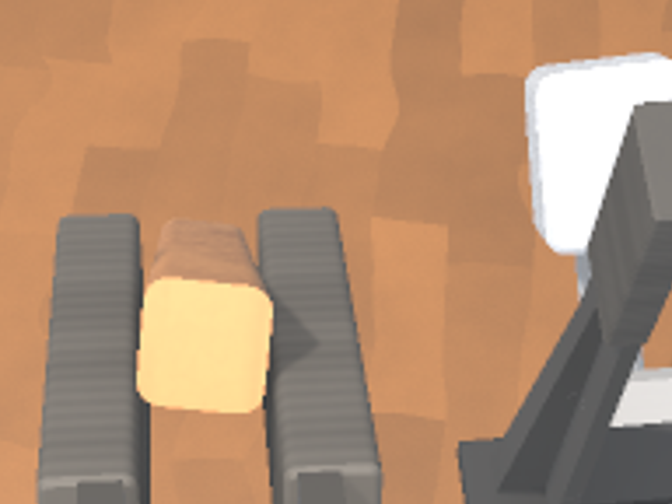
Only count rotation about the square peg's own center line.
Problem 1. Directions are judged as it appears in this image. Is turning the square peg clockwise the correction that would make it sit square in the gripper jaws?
No
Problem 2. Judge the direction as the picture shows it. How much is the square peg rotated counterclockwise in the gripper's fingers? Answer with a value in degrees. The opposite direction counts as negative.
-8
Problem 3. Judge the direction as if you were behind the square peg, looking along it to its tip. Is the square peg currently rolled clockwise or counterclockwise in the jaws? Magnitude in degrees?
8 deg clockwise
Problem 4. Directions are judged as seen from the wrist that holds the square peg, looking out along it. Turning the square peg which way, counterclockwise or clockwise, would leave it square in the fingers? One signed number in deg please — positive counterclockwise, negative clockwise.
8
